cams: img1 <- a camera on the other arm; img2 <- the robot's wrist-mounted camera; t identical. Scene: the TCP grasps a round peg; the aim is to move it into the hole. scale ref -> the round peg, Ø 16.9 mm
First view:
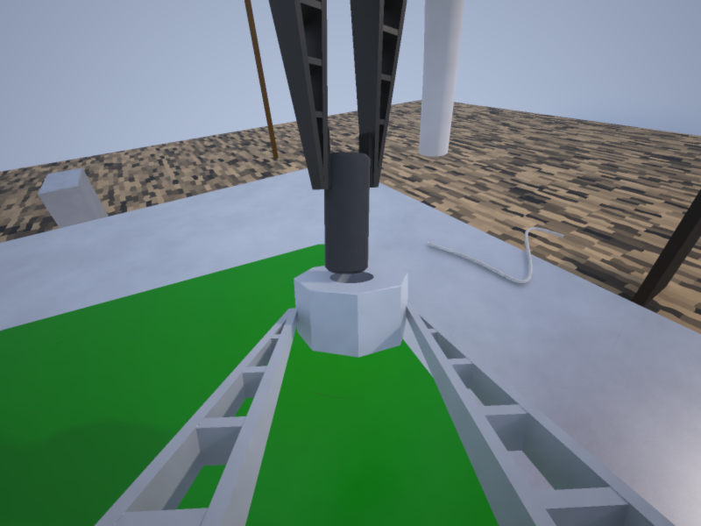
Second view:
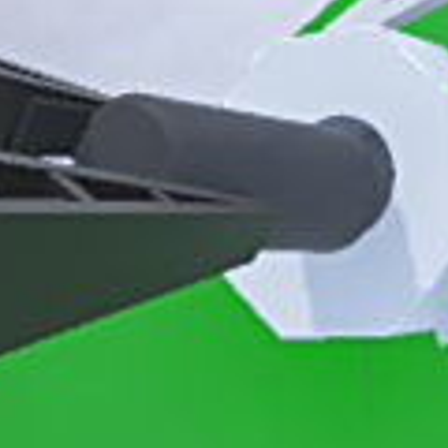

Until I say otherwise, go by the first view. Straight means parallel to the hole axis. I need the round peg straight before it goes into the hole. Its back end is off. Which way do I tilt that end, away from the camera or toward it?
Toward the camera.
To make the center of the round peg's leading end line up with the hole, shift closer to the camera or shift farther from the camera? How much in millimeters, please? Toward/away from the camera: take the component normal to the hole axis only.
0.3 mm closer
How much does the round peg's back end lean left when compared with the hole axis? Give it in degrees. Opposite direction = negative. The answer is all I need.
-2
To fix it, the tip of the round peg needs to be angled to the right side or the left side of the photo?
It needs to be angled to the right side.
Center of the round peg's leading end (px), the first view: (346, 269)
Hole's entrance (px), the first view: (351, 276)
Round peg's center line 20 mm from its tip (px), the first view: (346, 218)
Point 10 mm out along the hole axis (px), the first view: (351, 251)
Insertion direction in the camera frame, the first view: [0.02, 0.97, 0.23]
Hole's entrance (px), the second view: (338, 177)
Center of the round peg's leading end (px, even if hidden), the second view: (331, 190)
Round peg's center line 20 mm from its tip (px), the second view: (245, 182)
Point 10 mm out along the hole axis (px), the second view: (301, 173)
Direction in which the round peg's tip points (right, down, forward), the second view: [0.43, 0.02, 0.90]
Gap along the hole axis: 2.8 mm
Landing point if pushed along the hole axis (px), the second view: (341, 191)
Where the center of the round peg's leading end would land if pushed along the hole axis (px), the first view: (346, 276)
